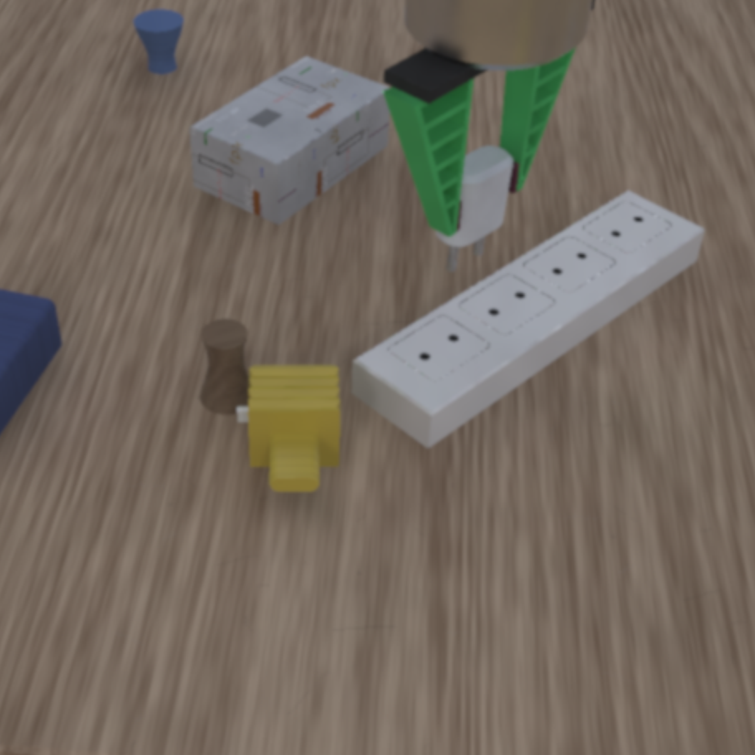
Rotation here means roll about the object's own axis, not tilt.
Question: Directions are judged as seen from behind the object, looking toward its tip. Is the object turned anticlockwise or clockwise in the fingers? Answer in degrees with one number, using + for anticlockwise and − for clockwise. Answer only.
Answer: 0
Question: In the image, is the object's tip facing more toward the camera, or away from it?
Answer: away
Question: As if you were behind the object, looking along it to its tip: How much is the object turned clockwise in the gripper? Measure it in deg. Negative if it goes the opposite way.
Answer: 0
